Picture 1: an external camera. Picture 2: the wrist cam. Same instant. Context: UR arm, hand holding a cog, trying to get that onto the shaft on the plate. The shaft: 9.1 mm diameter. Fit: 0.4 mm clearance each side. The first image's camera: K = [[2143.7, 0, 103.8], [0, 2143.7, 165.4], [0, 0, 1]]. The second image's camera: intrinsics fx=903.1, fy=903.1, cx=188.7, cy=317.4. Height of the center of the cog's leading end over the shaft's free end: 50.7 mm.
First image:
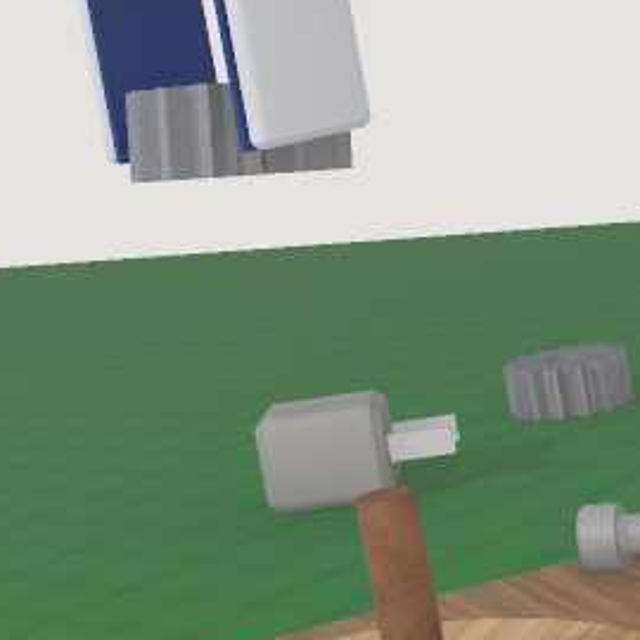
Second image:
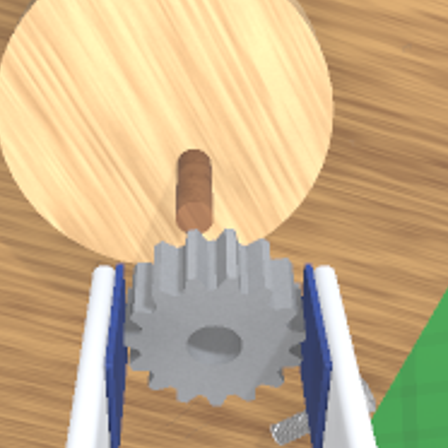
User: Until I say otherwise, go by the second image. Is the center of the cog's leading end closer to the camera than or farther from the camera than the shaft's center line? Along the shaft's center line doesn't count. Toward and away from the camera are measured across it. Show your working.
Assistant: The second image: leading end at (213, 296), shaft at (194, 218)
The first image: leading end at (241, 175), shaft at (385, 494)
Let g be the gap along the axis, d the offset away from the second image's camera, and s the offset to the right in the second image
s ≈ 3.6 mm
In the second image it looks 14.3 mm out along the axis: 0.5 g + 0.87 d - 0.01 s = 14.3
In the first image it looks 48.3 mm out along the axis: 0.97 g + 0.14 d + 0.18 s = 48.3
Solving: g = 51.0 mm, d = -12.8 mm
So: Closer
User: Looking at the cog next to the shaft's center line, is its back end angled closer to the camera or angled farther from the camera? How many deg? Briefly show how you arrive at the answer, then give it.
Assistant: If it were straight, the cog would be seen about 35° from end-on
It's seen about 42° from end-on
Its back end leans 42 - 35 = 7° farther from the camera, so its leading end points closer to the camera
So: Farther, 7°
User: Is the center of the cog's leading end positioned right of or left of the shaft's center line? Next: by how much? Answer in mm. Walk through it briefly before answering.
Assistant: Leading end at (213, 296), shaft at (194, 218)
Gap along the axis ≈ 50.7 mm
Pushed straight on, it lands at (208, 171)
Its miss has a component of 15.3 px right
Scale that way ≈ 4.25 px/mm
Offset = 15.3 / 4.25 = 3.6 mm
So: Right, 3.6 mm
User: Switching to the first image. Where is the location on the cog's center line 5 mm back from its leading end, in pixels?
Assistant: (239, 141)
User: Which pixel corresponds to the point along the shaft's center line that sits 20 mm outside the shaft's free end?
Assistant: (360, 362)
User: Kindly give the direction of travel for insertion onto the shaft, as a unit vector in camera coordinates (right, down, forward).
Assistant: [0.19, 0.98, 0.05]
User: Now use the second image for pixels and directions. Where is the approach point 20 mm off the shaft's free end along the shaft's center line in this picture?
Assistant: (195, 263)
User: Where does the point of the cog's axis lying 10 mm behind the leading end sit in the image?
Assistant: (214, 333)
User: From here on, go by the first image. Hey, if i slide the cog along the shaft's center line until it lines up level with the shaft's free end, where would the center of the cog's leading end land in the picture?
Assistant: (305, 515)
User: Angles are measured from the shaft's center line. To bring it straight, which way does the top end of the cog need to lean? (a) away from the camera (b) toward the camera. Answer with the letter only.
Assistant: b
